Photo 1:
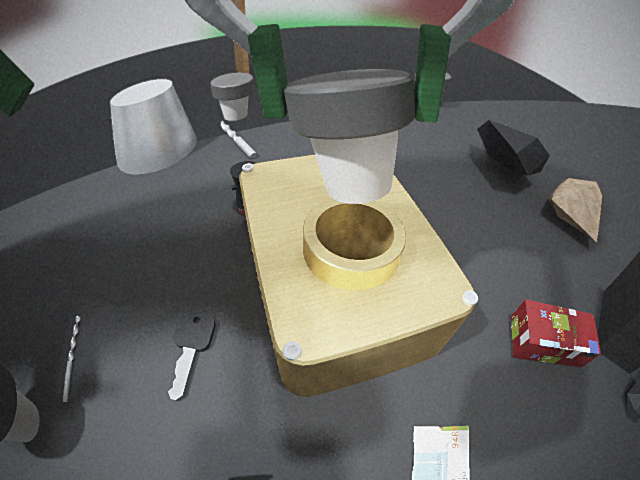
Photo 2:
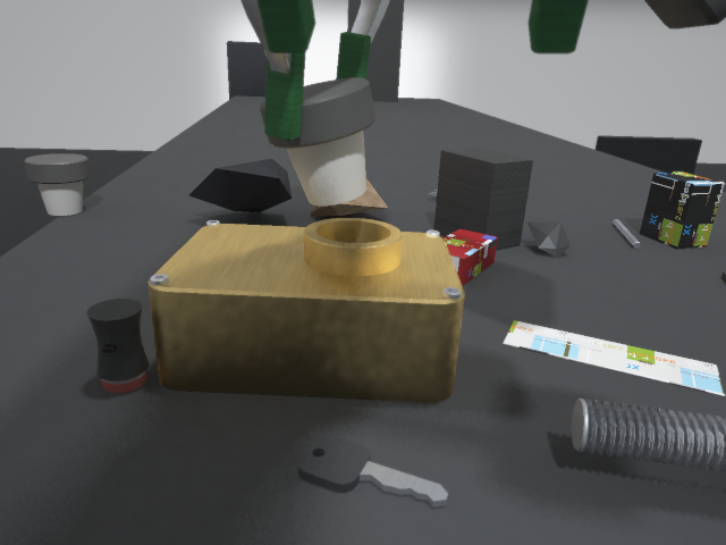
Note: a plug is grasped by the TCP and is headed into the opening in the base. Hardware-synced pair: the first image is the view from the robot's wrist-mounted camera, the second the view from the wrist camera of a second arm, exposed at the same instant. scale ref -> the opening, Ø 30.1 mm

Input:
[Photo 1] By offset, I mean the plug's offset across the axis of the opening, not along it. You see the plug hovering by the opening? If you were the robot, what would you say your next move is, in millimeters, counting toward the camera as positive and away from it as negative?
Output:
+7 mm

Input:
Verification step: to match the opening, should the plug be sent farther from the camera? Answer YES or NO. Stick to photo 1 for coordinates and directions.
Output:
NO

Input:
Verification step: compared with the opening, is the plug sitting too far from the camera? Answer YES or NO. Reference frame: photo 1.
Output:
YES

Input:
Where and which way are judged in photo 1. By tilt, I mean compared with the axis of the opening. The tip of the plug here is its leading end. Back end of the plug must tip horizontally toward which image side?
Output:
Right

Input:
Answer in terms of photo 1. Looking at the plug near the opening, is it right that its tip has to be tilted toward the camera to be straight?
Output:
No

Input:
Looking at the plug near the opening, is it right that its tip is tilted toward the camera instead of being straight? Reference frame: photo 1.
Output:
Yes

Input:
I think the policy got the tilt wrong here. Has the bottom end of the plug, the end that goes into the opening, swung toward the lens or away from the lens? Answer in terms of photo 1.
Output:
toward
